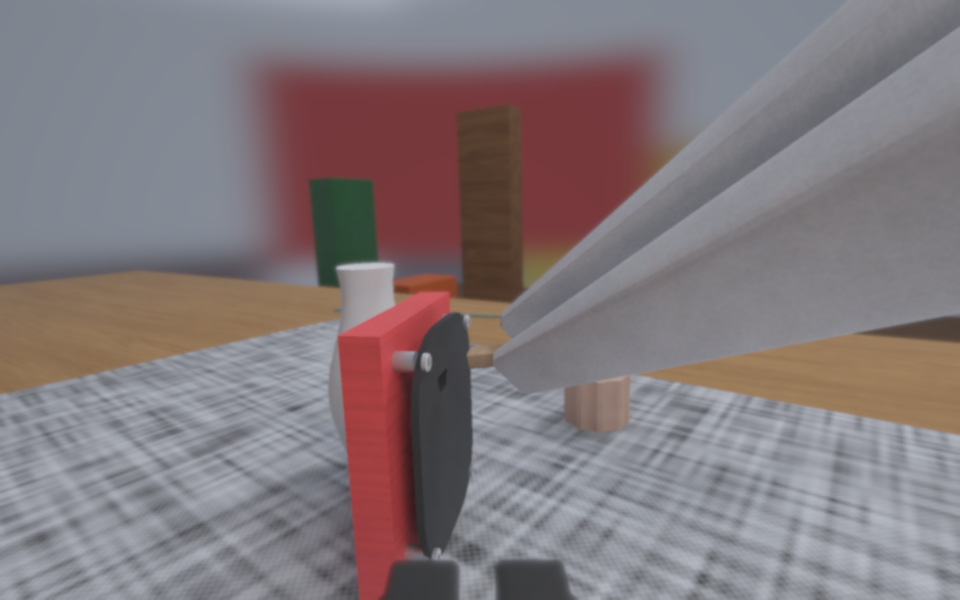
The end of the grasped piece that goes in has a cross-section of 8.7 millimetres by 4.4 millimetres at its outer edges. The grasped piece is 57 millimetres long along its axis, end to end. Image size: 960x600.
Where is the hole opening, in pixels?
[442, 381]
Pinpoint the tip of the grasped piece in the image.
[469, 358]
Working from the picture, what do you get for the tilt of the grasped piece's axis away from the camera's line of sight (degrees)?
81.4 degrees
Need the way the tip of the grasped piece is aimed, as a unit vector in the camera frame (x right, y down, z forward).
[-0.99, 0.10, 0.12]
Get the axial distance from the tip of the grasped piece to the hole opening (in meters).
0.008 m
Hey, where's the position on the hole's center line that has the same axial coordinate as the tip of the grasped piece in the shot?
[470, 382]
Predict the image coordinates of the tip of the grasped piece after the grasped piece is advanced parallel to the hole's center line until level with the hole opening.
[442, 357]
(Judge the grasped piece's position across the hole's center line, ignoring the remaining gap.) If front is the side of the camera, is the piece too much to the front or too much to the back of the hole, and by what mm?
Too much to the front, 2 mm.
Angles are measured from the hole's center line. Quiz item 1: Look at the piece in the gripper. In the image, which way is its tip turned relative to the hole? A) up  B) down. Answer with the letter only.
B
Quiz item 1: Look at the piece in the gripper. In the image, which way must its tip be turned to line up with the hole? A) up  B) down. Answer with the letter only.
A
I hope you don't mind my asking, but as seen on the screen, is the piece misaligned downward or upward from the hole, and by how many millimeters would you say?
Upward, 6 mm
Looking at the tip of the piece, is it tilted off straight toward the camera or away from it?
Toward
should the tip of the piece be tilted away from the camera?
yes
